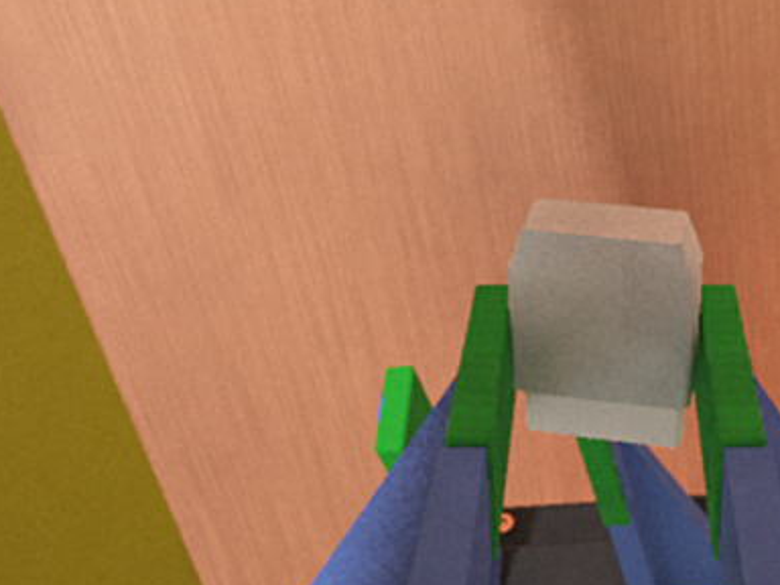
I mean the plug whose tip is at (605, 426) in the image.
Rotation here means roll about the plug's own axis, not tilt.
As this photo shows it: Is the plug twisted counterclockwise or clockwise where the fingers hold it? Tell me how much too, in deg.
Clockwise, 10°
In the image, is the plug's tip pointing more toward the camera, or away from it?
Away
